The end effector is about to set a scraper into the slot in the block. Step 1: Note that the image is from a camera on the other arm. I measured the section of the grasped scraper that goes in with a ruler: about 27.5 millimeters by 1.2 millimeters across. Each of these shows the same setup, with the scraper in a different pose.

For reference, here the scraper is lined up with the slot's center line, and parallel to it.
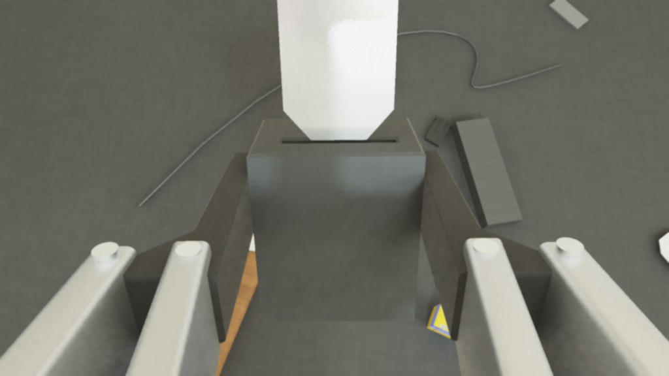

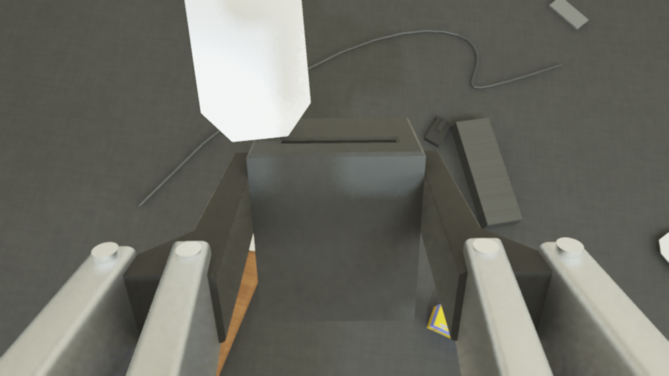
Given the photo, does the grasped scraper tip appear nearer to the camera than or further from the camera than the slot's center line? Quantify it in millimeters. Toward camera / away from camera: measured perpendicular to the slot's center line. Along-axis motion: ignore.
Further, 2 mm
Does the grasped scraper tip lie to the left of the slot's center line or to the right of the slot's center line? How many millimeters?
Left, 20 mm
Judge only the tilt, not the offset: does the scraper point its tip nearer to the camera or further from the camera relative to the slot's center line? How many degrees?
Nearer, 10.1 degrees
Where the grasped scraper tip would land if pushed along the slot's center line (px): [260, 140]

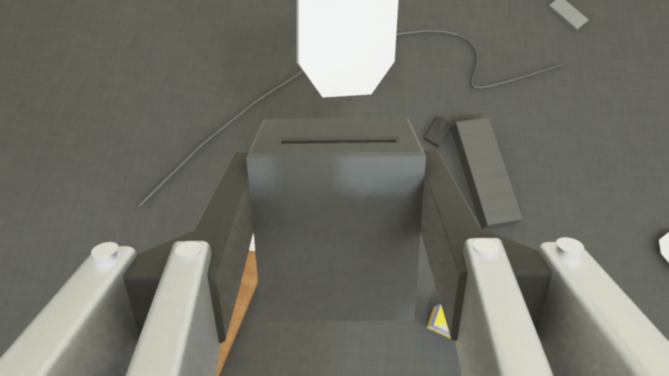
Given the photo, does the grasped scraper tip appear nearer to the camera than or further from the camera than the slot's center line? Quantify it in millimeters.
0 mm
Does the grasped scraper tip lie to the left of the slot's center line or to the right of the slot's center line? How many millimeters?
Right, 2 mm
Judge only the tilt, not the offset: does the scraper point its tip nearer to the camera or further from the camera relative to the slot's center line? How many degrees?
Nearer, 6.2 degrees
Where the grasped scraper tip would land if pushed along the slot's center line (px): [347, 139]

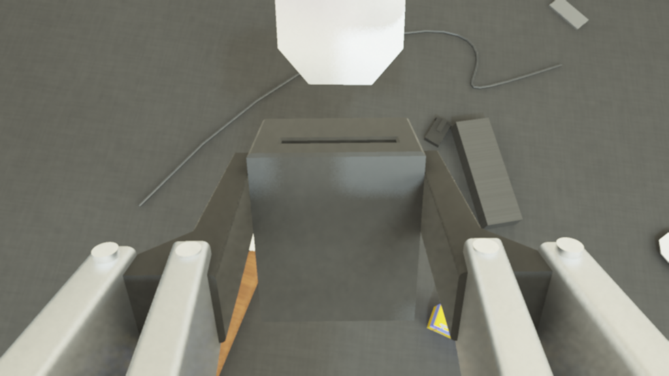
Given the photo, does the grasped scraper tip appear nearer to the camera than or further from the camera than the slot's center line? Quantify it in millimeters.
Nearer, 9 mm
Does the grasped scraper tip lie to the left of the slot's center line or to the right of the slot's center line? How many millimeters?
0 mm
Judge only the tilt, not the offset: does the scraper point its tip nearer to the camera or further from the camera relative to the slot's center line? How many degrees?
0.0 degrees
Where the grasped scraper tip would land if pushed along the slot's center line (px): [340, 152]

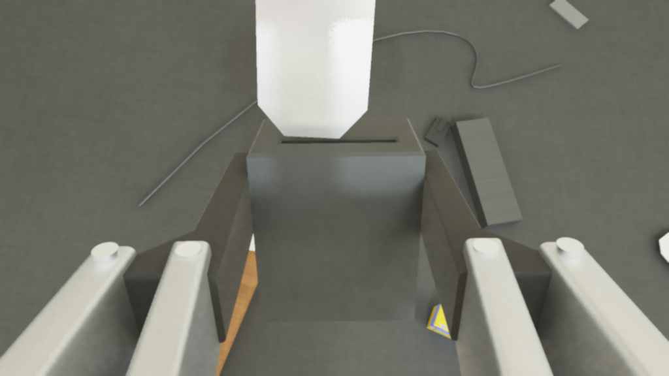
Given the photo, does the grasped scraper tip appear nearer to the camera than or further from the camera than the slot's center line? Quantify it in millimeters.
Further, 1 mm
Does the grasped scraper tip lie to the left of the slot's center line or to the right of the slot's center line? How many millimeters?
Left, 7 mm
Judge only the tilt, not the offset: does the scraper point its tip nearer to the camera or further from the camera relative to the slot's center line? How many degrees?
Nearer, 0.1 degrees
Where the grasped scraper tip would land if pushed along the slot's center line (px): [311, 138]

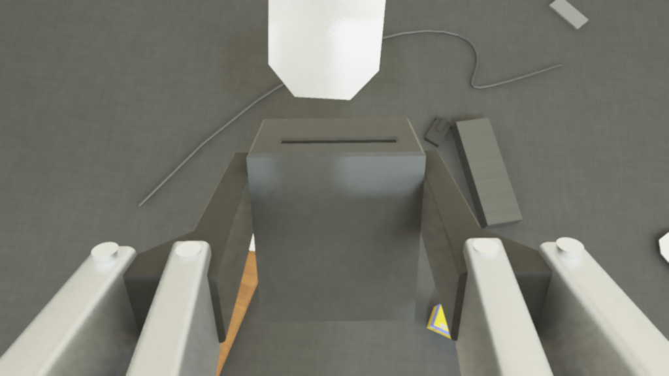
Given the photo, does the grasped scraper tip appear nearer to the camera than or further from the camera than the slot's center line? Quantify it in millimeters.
Further, 5 mm
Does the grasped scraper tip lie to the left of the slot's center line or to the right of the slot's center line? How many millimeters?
Left, 4 mm
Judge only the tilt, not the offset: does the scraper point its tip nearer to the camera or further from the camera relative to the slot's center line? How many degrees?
Further, 1.7 degrees
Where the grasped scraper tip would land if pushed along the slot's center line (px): [323, 134]

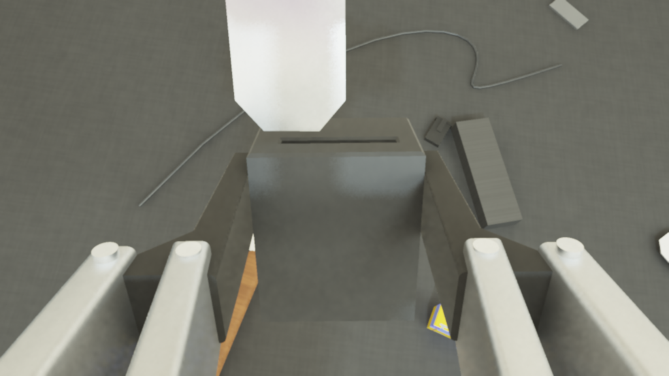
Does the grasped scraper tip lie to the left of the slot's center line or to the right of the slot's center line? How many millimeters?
Left, 12 mm
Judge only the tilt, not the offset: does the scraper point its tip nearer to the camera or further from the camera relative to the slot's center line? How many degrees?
Nearer, 1.3 degrees
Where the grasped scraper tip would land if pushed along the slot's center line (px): [292, 140]

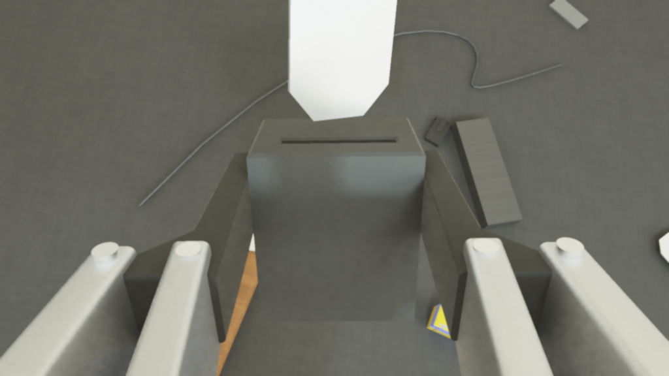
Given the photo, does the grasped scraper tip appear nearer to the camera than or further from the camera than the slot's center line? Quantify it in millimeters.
Further, 2 mm
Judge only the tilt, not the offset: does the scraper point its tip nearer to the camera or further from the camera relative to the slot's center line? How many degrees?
Further, 2.2 degrees
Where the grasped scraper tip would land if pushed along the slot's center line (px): [338, 137]
